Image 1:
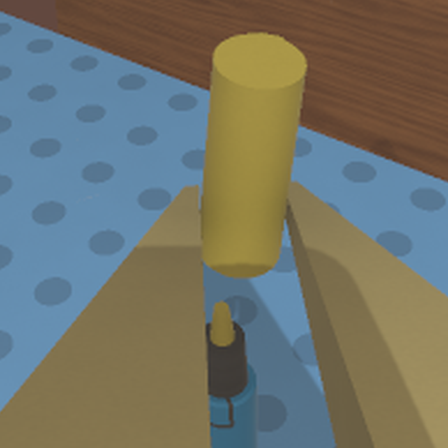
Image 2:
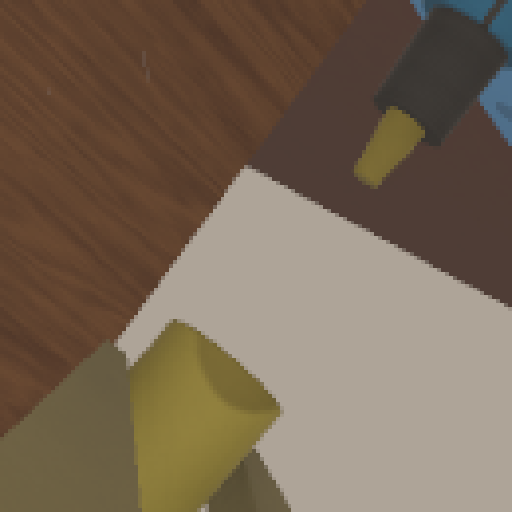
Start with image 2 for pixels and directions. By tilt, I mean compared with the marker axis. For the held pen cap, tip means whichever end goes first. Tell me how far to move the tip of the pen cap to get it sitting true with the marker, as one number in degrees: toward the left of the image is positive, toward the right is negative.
4.4°

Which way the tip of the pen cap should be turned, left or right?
It should be turned to the left.

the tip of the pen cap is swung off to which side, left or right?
right

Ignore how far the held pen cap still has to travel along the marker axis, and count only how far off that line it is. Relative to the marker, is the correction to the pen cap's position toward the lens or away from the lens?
Away from the lens

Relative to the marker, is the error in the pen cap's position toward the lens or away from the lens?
Toward the lens

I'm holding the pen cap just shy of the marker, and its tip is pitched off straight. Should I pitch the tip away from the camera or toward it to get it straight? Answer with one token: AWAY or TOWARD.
TOWARD

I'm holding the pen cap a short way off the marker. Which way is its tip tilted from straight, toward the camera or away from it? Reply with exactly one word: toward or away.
away

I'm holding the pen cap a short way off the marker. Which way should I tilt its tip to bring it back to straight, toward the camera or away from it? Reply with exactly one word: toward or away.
toward
